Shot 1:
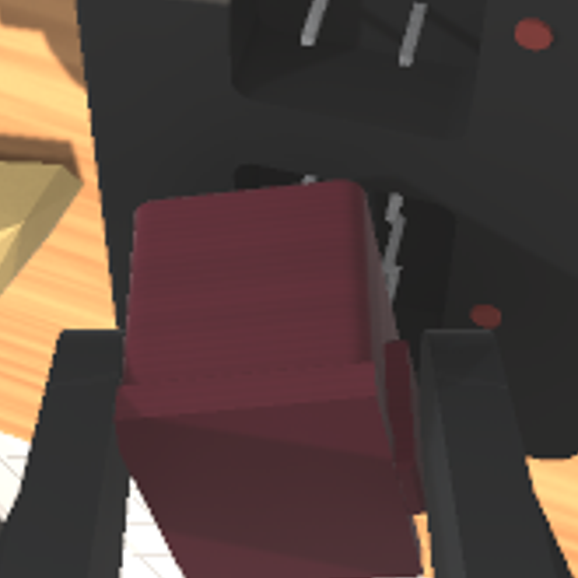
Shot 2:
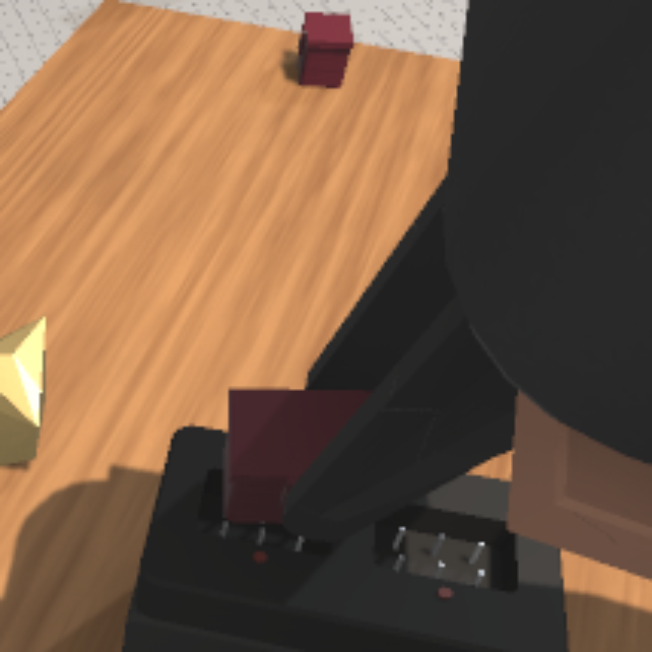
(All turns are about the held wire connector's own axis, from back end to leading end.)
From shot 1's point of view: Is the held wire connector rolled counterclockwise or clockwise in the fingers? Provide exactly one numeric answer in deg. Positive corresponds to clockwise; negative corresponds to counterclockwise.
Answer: -10

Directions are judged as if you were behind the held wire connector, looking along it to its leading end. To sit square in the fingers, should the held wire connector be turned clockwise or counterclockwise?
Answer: Clockwise

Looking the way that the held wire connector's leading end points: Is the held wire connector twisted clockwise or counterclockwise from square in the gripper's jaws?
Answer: Counterclockwise

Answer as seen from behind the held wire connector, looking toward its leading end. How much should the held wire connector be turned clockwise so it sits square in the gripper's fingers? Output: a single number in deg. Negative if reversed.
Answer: +10
